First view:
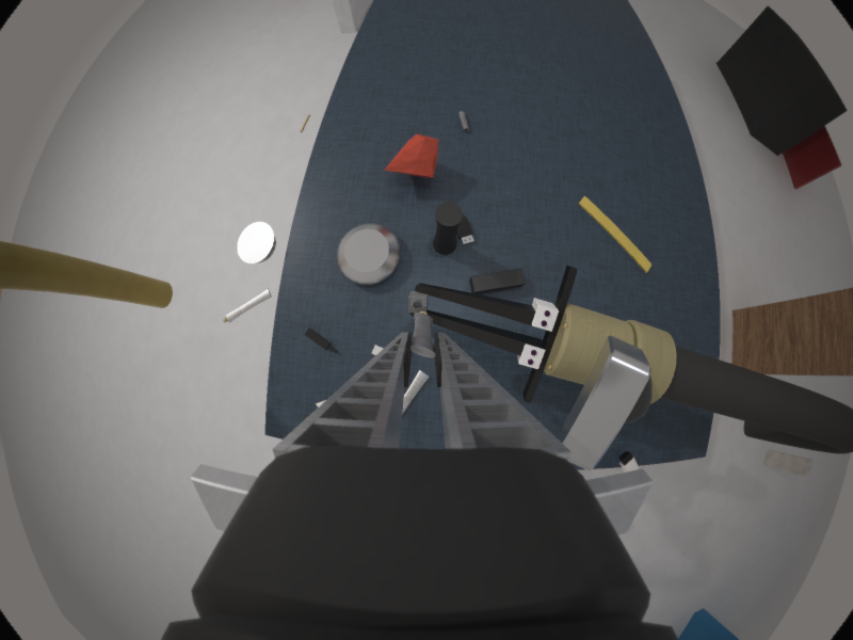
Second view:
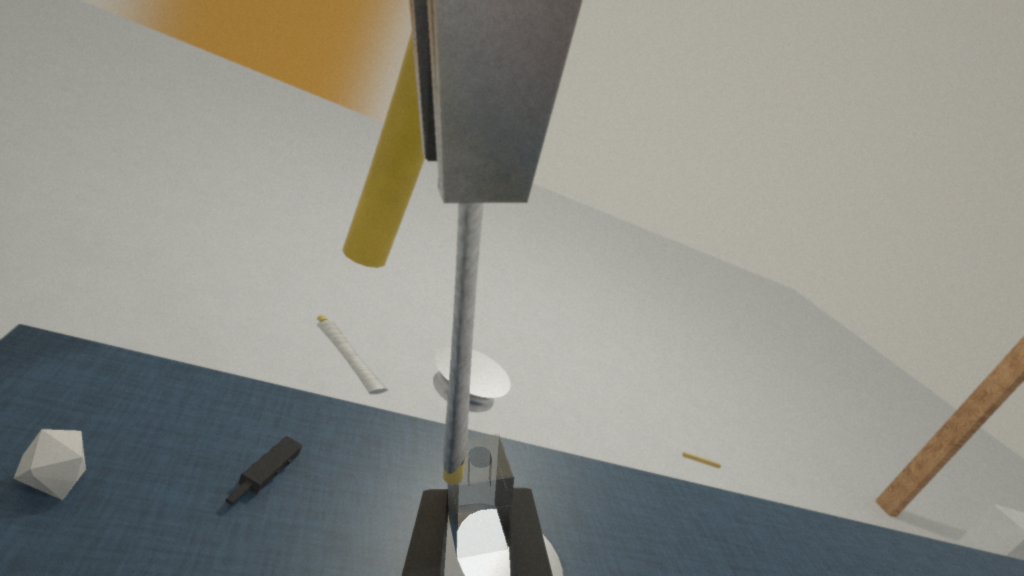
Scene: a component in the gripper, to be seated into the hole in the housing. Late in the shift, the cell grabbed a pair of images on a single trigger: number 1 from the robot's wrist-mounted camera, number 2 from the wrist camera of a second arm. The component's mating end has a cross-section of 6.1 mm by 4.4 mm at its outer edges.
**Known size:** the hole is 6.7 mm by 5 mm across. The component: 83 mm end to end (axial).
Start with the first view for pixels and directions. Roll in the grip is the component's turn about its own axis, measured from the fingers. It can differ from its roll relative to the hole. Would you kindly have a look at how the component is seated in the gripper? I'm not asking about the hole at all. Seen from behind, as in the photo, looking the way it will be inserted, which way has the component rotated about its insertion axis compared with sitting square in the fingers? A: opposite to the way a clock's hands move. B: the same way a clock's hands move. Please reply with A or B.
B
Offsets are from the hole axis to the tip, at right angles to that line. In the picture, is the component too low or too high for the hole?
It's too low in the picture.
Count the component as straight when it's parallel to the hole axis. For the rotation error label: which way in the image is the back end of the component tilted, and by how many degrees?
Right, 3°
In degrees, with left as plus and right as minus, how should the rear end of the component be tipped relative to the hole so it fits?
+3°
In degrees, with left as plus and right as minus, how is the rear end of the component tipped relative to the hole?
-3°
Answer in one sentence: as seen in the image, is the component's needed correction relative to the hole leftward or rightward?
Its needed correction is leftward.
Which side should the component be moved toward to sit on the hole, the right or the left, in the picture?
left
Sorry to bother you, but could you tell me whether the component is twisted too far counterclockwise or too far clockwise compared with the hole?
Clockwise
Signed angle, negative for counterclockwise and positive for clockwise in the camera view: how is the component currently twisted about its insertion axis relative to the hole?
19°
